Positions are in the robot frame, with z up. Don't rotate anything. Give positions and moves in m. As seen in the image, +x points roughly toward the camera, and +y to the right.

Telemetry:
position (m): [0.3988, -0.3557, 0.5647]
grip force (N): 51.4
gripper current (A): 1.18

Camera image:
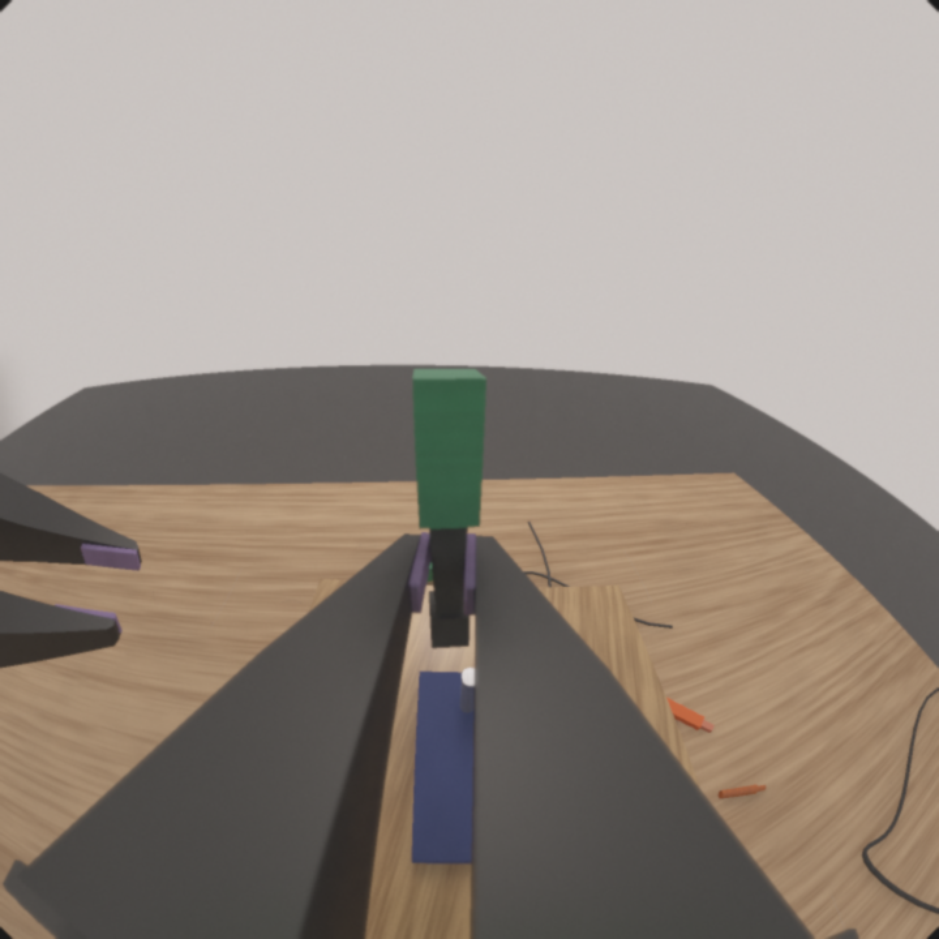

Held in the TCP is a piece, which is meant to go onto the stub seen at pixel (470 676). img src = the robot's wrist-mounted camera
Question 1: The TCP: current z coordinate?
0.5647
